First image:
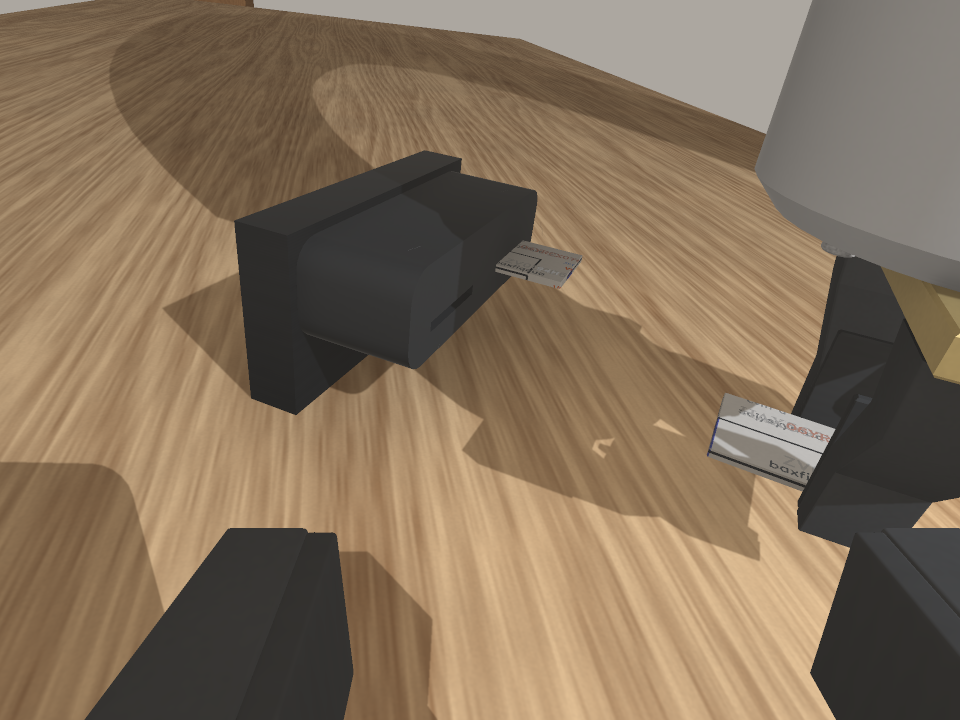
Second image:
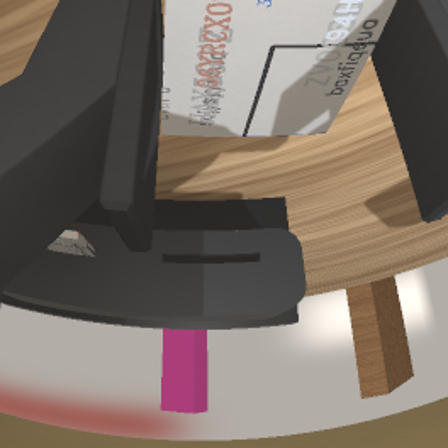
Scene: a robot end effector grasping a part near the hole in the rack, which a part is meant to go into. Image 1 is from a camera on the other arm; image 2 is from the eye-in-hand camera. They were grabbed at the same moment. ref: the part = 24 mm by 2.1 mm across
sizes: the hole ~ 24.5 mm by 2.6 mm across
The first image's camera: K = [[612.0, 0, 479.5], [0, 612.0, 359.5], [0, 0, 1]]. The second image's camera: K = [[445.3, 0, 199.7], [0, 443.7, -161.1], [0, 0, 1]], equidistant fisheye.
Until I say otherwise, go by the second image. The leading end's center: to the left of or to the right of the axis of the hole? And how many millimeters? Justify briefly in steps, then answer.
Leading end at (245, 131), hole at (211, 259)
Gap along the axis ≈ 65.1 mm
Pushed straight in, it lands at (225, 236)
Its miss has a component of 15.0 px to the right
Scale that way ≈ 3.98 px/mm
Offset = 15.0 / 3.98 = 3.8 mm
=> Right, 3.8 mm

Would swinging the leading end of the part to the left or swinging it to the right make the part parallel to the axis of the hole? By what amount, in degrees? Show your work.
Leading end at (245, 131)
20 mm back along its center line: (270, 51)
If it were straight, that would be at (257, 51)
The difference has a component of 13.1 px to the right
At about 8.77 px/mm, that's 13.1 / 8.77 = 1.5 mm
Its tail end leans asin(1.5 / 20) = 4° that way, so its leading end points to the left
=> Right, 4 degrees

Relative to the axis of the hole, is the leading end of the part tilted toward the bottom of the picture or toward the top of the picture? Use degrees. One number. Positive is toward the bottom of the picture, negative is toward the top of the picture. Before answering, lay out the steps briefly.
Leading end at (245, 131)
20 mm back along its center line: (270, 51)
If it were straight, that would be at (257, 51)
The difference has a component of 0.3 px toward the bottom of the picture
At about 6.74 px/mm, that's 0.3 / 6.74 = 0.0 mm
Its tail end leans asin(0.0 / 20) = 0° that way
=> 0

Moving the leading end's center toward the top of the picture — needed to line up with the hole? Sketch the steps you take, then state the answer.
Leading end at (245, 131), hole at (211, 259)
Gap along the axis ≈ 65.1 mm
Pushed straight in, it lands at (225, 236)
Its miss has a component of 22.6 px toward the top of the picture
Scale that way ≈ 3.35 px/mm
Offset = 22.6 / 3.35 = 6.7 mm
=> No

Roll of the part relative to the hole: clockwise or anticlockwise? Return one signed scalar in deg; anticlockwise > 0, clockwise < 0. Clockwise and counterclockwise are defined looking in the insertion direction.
0
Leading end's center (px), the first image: (716, 422)
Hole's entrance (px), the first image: (453, 307)
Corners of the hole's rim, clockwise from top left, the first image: (431, 322), (473, 284), (471, 294), (430, 332)
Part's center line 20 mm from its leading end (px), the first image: (815, 456)
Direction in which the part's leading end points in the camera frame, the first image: [-0.89, -0.32, 0.33]
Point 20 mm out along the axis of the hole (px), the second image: (213, 243)
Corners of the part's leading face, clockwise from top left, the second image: (161, 123), (323, 122), (325, 133), (161, 135)
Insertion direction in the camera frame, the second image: [0.00, 0.91, 0.41]
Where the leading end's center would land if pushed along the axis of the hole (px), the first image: (444, 337)
